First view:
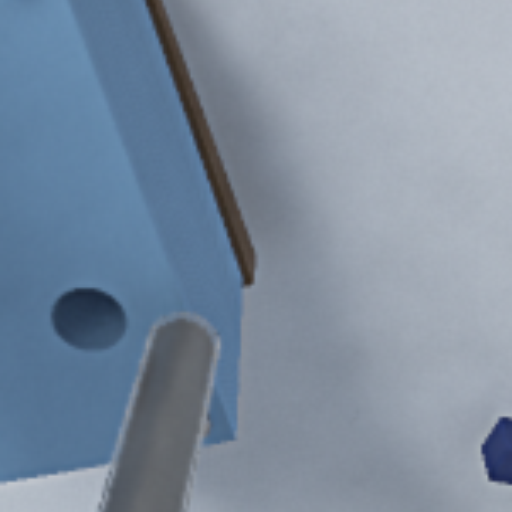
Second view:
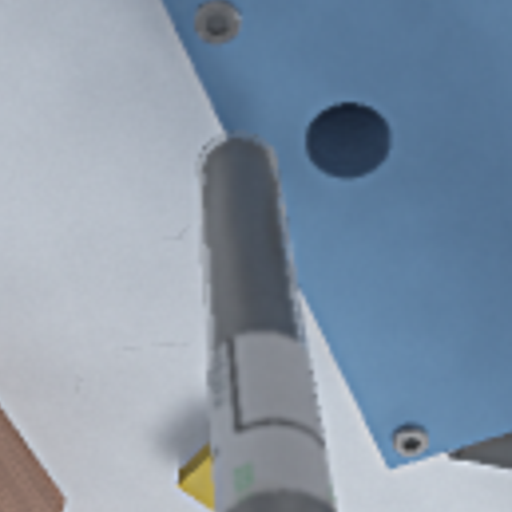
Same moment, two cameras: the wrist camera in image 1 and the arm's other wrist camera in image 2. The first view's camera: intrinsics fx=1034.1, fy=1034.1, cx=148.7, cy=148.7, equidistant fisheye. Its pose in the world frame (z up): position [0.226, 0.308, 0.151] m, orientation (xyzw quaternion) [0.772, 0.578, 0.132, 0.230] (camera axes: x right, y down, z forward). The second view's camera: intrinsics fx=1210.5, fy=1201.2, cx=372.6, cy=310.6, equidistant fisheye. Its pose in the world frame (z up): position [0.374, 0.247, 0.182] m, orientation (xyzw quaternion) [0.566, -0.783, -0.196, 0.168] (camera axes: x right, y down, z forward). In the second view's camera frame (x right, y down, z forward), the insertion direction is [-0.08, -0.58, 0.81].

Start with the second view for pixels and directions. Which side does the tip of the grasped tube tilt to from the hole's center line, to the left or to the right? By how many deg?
4 deg left
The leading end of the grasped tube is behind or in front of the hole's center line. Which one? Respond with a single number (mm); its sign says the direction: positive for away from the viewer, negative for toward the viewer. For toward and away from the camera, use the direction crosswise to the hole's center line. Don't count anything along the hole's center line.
0.3
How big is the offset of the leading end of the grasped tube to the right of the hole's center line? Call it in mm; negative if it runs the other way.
-14.7
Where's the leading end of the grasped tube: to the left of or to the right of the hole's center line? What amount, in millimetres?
14.7 mm left
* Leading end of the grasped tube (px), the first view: (185, 339)
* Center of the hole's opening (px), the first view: (88, 320)
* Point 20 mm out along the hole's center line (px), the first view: (66, 402)
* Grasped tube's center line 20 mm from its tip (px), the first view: (164, 425)
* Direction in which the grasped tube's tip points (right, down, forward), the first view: [0.16, -0.41, 0.90]
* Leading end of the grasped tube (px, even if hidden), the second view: (237, 162)
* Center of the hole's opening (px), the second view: (348, 141)
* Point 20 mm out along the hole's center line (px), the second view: (358, 219)
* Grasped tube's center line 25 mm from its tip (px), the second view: (248, 268)
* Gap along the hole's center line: 3.9 mm
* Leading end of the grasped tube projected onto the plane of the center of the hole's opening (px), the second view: (237, 148)
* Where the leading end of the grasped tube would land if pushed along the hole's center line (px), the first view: (186, 324)
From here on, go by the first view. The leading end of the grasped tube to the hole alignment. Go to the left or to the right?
Left
